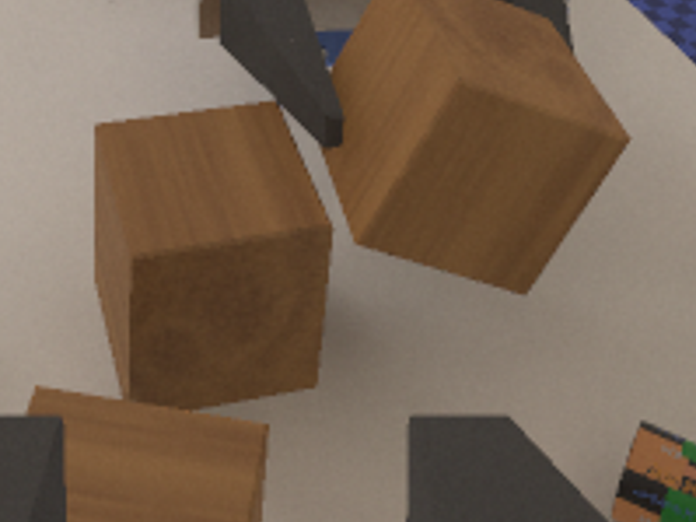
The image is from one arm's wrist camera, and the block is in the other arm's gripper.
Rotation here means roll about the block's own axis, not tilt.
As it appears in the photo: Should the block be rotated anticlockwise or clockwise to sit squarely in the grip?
anticlockwise
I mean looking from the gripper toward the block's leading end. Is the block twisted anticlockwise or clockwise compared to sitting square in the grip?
anticlockwise
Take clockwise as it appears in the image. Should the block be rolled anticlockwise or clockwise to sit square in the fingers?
anticlockwise
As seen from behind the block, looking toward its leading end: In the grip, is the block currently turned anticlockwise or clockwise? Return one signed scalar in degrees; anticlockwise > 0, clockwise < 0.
25
